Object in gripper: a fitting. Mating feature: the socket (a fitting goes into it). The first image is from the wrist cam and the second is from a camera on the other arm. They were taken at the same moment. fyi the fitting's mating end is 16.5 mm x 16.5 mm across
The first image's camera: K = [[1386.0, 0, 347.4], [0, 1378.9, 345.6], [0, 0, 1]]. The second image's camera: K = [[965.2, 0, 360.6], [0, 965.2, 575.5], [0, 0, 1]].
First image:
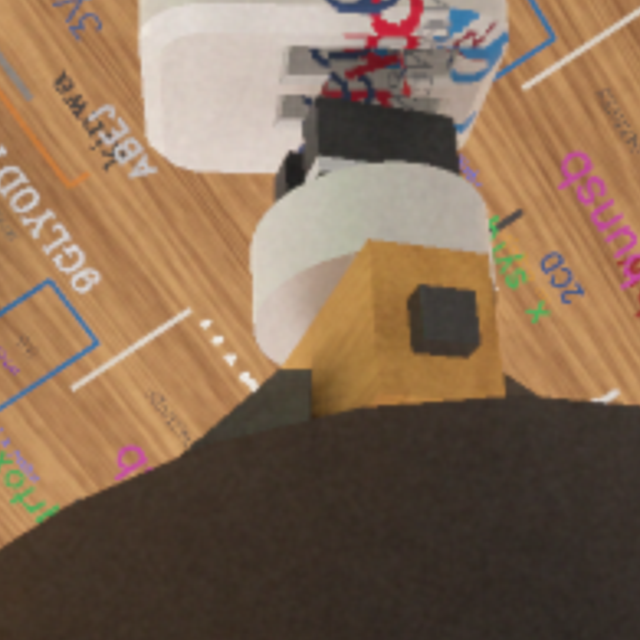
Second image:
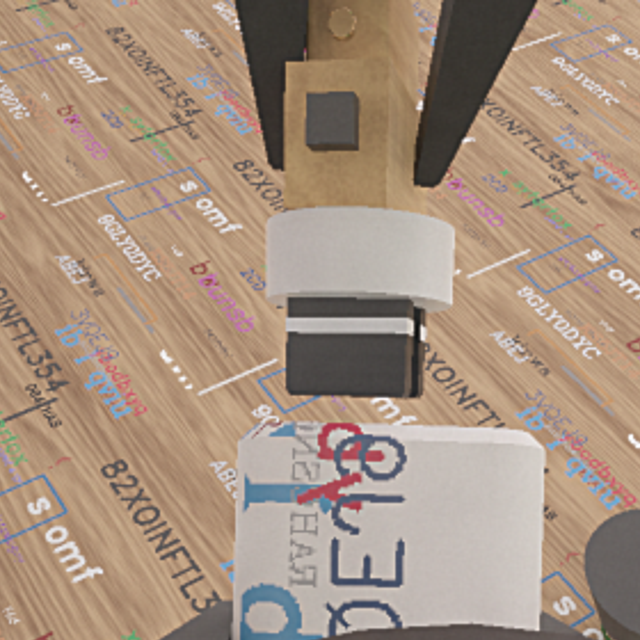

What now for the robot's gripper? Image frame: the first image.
Swing the fitting's back end 10° away from the camera, pivoting on its leading end. Twist it 13° counterclockwise, as seen from its back end. Move the fitting 1 mm right and 2 mm toward the camera. Then slide it straight in.
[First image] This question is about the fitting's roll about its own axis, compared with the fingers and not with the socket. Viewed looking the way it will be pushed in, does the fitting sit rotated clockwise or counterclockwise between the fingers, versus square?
clockwise
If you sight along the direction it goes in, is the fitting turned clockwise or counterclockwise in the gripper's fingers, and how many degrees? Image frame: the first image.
Clockwise, 18 degrees
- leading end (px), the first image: (361, 144)
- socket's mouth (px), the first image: (366, 91)
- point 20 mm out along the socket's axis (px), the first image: (373, 251)
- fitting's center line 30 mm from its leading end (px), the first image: (378, 376)
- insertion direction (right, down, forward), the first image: [-0.04, -0.96, 0.29]
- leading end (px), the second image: (357, 396)
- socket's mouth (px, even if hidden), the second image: (351, 437)
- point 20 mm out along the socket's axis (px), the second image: (355, 295)
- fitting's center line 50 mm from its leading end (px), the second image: (367, 19)
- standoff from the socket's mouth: 6 mm
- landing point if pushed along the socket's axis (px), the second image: (356, 438)
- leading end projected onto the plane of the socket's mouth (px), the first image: (359, 98)
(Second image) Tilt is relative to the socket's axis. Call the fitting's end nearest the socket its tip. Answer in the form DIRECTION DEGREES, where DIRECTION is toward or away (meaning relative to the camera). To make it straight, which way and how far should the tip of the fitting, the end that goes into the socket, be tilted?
toward 10
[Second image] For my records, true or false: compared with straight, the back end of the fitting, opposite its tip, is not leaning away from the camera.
True
